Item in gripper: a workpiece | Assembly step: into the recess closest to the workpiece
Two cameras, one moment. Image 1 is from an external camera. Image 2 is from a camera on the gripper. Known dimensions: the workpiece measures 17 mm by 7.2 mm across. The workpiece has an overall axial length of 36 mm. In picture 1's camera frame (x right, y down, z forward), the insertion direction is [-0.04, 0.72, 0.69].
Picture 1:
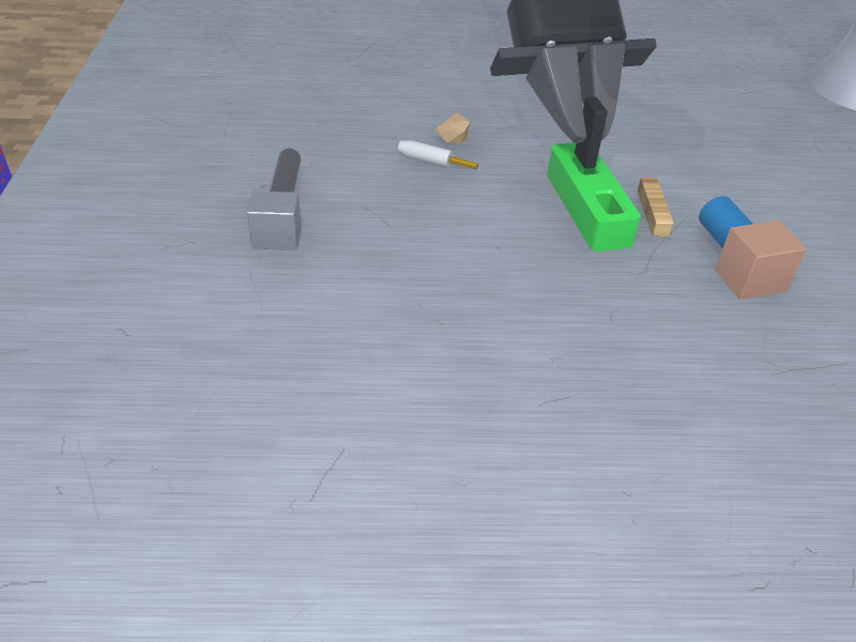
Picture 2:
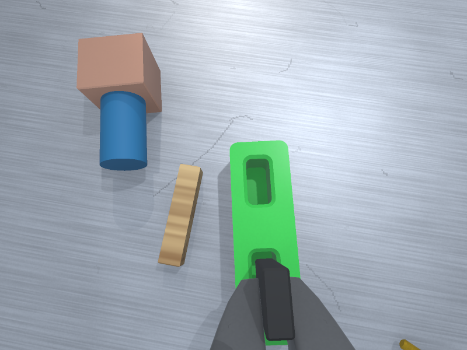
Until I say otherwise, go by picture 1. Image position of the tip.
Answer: (584, 160)

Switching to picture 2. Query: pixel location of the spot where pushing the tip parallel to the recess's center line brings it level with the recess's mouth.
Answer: (265, 281)

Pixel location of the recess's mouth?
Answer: (265, 278)

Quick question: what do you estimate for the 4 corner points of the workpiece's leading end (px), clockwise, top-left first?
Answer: (256, 260), (272, 260), (275, 303), (259, 304)

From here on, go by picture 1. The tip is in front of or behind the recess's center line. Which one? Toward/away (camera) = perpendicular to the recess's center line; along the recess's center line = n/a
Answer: Behind

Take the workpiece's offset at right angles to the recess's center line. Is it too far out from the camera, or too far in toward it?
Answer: Too far out from the camera, 1 mm.

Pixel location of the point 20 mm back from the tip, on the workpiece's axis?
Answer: (591, 130)

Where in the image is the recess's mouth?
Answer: (584, 163)

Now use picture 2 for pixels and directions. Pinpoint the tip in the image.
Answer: (265, 281)

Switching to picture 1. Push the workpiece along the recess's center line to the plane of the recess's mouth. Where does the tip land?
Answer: (584, 162)

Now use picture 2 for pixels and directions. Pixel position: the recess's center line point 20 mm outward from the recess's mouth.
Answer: (271, 287)

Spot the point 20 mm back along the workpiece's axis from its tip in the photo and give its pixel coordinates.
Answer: (271, 291)

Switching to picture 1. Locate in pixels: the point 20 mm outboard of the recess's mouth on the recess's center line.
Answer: (590, 132)

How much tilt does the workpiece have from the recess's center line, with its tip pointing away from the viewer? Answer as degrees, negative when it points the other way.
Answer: 0

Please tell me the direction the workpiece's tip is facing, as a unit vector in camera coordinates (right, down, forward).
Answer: [-0.05, 0.72, 0.69]
